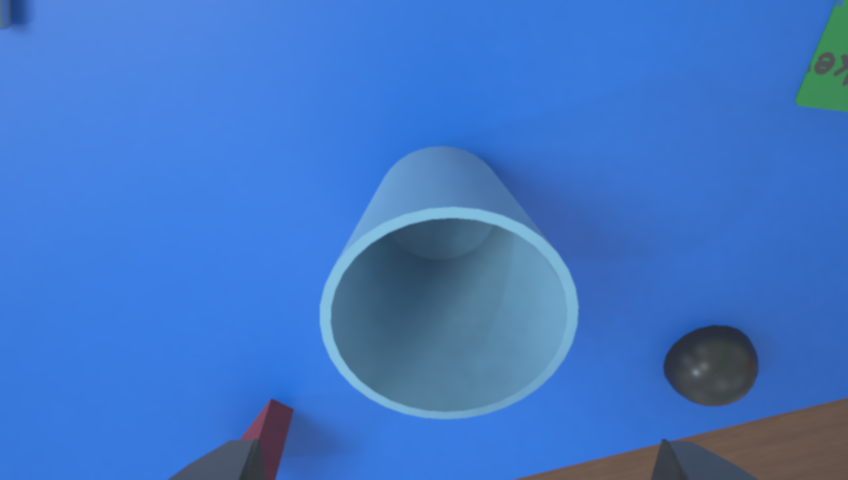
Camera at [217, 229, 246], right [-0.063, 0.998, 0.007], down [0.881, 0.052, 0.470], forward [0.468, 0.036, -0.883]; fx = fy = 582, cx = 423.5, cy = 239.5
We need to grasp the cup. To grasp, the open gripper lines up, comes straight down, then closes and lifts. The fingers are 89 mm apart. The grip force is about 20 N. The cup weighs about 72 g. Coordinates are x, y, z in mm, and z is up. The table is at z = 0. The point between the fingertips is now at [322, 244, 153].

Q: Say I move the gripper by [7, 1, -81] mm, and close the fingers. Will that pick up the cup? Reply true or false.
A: true

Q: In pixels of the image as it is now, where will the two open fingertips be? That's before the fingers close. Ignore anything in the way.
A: [322, 289] and [572, 290]

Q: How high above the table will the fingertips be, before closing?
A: 72 mm

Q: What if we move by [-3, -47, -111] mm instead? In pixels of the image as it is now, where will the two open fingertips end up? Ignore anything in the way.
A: [208, 219] and [437, 220]

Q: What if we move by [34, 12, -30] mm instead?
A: [333, 461] and [630, 462]

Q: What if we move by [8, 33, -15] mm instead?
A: [410, 440] and [754, 440]

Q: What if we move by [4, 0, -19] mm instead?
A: [282, 410] and [625, 411]

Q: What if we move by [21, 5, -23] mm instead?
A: [306, 444] and [624, 444]
